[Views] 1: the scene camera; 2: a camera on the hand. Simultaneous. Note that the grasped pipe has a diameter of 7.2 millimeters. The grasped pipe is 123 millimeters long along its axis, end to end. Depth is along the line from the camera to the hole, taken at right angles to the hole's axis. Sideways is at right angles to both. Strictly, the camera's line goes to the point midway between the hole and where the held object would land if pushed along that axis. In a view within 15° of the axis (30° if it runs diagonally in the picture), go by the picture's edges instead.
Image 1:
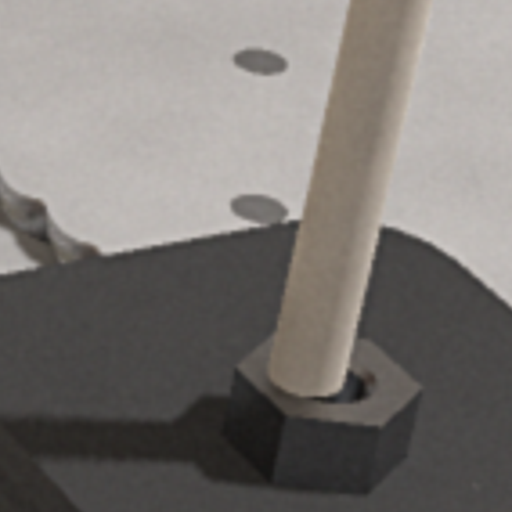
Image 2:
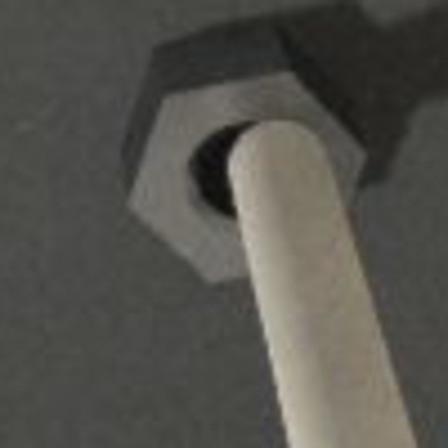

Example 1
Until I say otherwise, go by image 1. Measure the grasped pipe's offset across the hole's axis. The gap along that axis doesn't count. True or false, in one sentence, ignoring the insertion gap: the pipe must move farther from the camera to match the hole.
True, it must move farther from the camera.

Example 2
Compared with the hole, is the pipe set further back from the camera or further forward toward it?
Further forward

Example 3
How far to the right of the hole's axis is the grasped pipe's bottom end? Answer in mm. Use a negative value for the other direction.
-2.2

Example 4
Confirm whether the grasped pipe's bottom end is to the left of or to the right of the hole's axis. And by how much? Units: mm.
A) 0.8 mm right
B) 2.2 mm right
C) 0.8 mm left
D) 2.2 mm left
D

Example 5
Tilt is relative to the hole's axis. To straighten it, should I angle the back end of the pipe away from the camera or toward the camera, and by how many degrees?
Away from the camera, 2 degrees

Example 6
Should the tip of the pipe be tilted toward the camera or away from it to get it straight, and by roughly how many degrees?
Toward the camera, 2°
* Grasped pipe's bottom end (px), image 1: (305, 375)
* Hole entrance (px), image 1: (328, 377)
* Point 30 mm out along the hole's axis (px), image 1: (387, 118)
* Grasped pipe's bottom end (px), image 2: (278, 166)
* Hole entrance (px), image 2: (248, 179)
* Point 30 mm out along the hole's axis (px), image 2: (300, 404)
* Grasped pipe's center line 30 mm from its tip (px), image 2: (333, 373)
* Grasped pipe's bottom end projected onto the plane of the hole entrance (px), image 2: (278, 165)
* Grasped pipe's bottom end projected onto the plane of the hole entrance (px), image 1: (304, 378)
